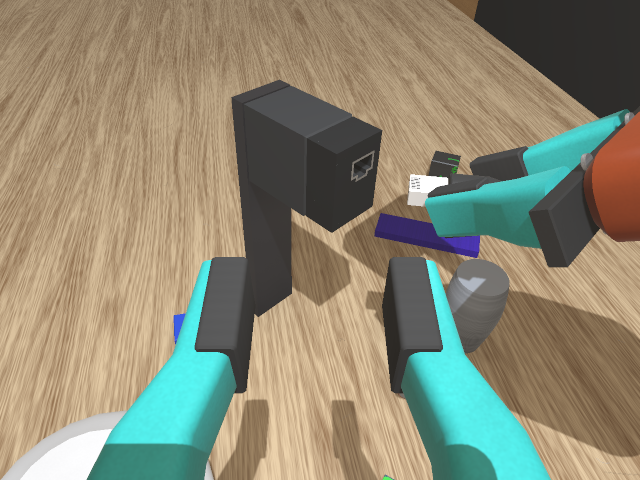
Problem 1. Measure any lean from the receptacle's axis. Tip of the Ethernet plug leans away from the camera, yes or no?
No

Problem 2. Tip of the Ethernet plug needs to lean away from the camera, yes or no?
Yes

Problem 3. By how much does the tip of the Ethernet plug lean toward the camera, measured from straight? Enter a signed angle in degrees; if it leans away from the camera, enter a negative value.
26.7°

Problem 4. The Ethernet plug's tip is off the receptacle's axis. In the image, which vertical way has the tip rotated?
Down

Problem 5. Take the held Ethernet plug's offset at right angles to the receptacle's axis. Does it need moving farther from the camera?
Yes.

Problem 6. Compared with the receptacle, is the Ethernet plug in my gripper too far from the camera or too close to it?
It's too close to the camera.
